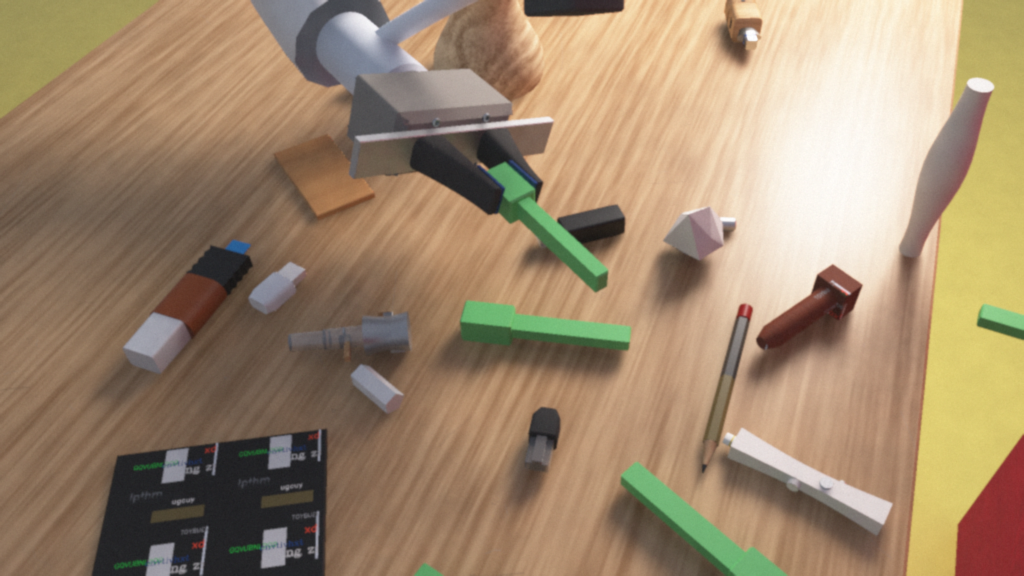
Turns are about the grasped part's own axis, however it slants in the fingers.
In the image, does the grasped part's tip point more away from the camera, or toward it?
Toward
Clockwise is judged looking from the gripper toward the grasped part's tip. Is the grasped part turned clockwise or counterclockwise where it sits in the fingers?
Clockwise
